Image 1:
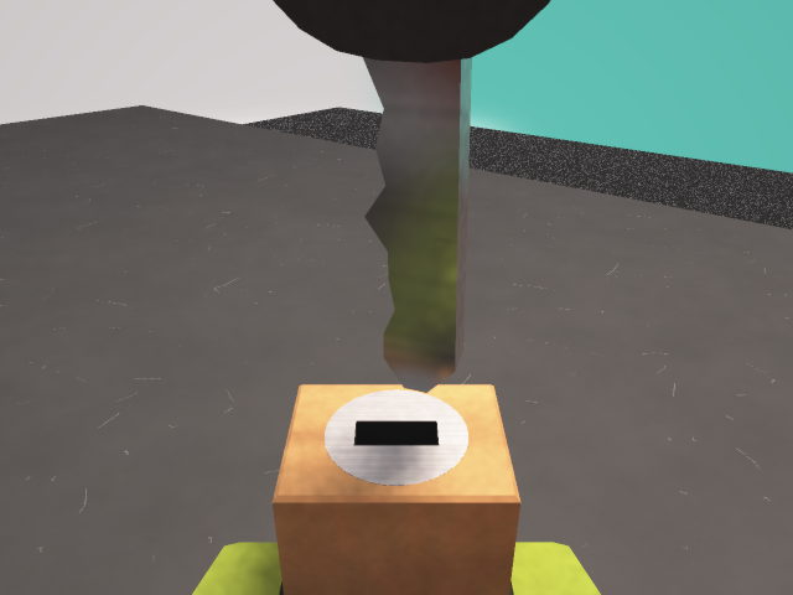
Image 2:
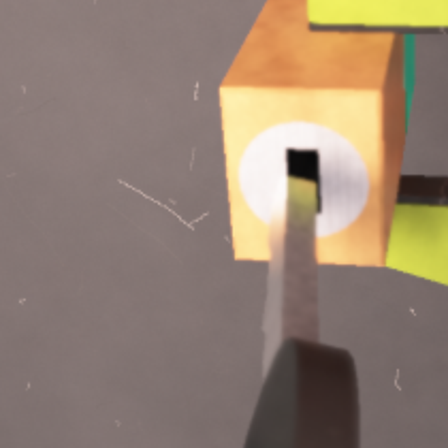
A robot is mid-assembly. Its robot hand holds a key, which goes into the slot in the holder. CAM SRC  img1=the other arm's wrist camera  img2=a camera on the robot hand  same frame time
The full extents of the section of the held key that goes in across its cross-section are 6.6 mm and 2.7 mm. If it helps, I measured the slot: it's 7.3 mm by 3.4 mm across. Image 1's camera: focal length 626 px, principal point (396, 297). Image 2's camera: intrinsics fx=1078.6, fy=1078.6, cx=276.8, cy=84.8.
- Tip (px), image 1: (420, 379)
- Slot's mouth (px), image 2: (303, 181)
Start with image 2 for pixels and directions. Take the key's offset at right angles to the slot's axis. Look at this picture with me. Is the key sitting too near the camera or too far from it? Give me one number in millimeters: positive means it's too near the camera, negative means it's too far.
+1.8 mm
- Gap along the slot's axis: 5.6 mm
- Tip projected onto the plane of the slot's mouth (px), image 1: (419, 432)
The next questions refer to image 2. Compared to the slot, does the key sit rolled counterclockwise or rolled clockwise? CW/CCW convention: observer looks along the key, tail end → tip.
Clockwise
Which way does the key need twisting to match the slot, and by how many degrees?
Counterclockwise, 19°
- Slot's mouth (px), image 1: (396, 433)
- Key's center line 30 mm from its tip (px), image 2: (286, 435)
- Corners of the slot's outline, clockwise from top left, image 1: (356, 421), (436, 421), (439, 446), (353, 446)
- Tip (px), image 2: (291, 192)
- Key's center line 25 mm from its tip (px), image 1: (412, 78)
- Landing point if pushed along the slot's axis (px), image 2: (301, 162)
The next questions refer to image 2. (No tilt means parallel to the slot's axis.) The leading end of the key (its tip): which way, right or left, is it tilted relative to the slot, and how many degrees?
Left, 9°
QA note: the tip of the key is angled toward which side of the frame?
Left
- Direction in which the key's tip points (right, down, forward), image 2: [0.02, -0.45, 0.89]
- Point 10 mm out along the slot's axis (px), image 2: (285, 236)
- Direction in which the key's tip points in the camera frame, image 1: [0.04, 0.80, 0.60]
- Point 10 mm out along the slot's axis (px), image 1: (396, 335)
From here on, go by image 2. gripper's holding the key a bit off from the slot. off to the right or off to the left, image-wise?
to the left
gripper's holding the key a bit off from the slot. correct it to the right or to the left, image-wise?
to the right
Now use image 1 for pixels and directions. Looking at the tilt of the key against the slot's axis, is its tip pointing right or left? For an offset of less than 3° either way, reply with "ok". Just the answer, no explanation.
ok
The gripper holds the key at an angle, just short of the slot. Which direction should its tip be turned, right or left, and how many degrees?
Left, 2 degrees
